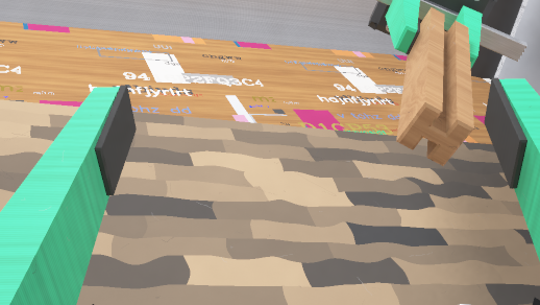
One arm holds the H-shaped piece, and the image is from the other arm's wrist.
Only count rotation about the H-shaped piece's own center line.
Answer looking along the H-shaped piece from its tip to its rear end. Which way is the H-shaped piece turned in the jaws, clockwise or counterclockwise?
clockwise
